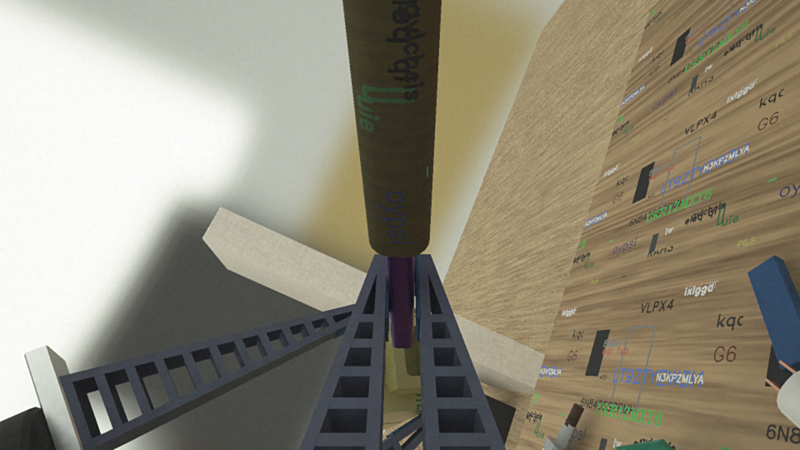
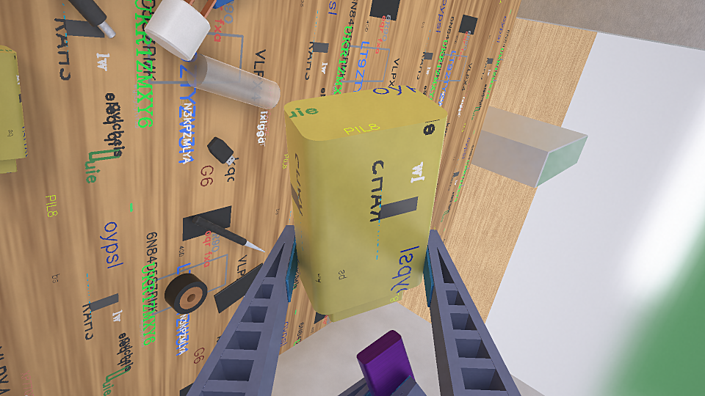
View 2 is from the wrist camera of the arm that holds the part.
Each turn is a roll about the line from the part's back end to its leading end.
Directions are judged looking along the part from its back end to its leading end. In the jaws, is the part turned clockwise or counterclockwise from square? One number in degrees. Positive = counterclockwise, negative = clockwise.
25
